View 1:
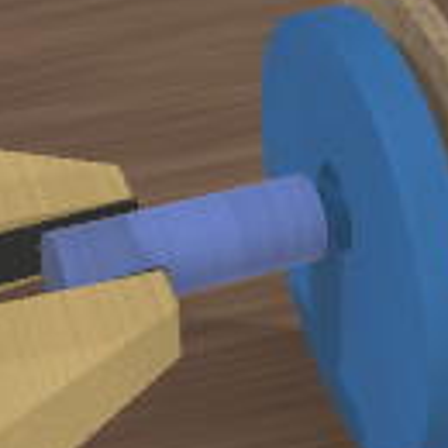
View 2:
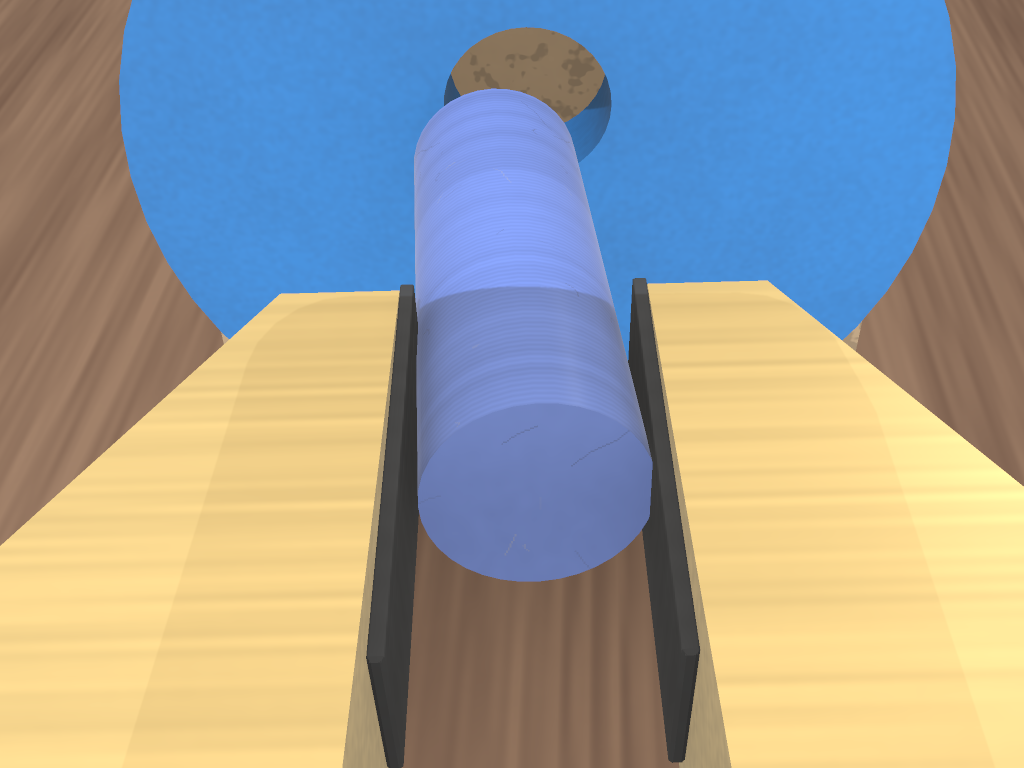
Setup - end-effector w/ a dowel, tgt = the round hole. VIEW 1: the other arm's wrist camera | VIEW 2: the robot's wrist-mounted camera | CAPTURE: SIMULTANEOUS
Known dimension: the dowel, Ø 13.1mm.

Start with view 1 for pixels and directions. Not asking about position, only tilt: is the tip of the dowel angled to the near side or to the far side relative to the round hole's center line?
Far side

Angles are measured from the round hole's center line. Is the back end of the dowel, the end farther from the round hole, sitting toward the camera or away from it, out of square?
Toward the camera

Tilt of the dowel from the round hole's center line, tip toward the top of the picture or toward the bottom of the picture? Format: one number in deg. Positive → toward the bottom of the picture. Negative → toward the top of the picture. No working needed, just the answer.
-1

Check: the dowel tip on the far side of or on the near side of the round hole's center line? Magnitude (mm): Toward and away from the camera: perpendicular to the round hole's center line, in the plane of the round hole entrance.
Far side, 4.4 mm

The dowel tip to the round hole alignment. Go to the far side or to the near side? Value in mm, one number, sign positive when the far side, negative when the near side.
-4.4
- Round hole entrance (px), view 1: (334, 207)
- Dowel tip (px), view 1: (307, 216)
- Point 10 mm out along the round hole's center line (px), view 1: (271, 222)
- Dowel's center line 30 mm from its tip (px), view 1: (119, 262)
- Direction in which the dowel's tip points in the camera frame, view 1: [0.92, -0.16, 0.35]
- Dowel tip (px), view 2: (495, 165)
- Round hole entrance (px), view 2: (527, 106)
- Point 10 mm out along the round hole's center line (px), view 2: (526, 172)
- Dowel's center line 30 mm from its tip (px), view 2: (523, 389)
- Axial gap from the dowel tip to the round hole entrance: 3.2 mm
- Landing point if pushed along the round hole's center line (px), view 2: (496, 144)
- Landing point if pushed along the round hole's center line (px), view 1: (327, 211)
